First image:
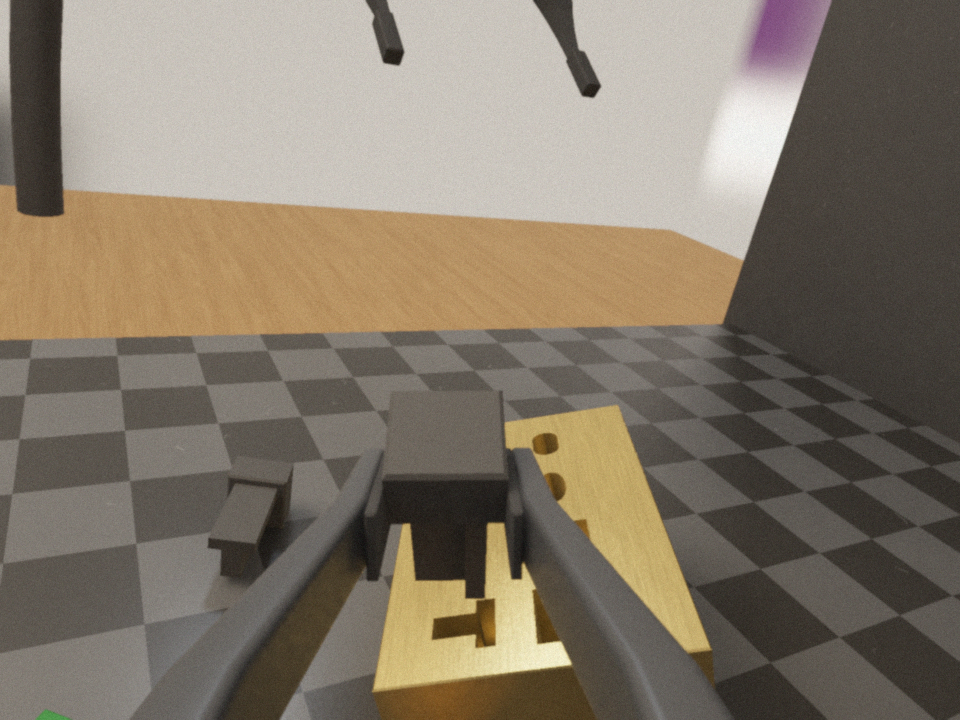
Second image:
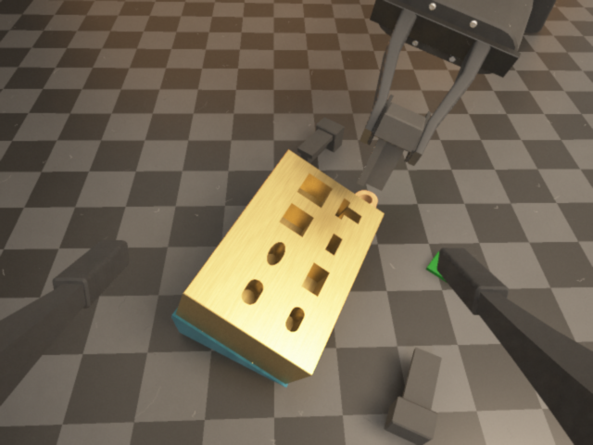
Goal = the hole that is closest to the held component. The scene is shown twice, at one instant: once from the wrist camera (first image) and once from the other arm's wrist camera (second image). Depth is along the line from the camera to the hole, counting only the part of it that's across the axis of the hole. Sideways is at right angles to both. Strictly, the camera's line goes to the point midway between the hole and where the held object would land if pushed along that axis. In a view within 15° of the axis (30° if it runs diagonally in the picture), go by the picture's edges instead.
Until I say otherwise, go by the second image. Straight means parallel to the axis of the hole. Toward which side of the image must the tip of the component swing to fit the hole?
Left
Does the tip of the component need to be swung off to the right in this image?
No.
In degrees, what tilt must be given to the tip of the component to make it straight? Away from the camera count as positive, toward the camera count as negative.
+16°
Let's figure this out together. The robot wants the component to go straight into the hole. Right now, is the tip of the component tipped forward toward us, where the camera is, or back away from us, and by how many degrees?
Forward toward us, 16 degrees.
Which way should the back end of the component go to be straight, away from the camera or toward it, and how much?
Toward the camera, 16 degrees.
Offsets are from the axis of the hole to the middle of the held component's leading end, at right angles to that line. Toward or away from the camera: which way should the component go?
Toward the camera
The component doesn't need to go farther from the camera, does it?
No, it doesn't.
